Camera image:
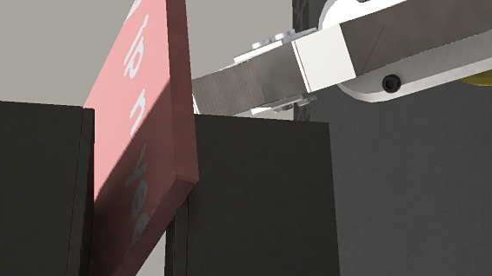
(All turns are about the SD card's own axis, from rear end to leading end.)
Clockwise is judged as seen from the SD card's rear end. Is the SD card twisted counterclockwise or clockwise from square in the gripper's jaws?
clockwise

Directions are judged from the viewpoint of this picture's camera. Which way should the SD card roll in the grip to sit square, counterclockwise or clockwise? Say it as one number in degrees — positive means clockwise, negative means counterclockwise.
-19.4
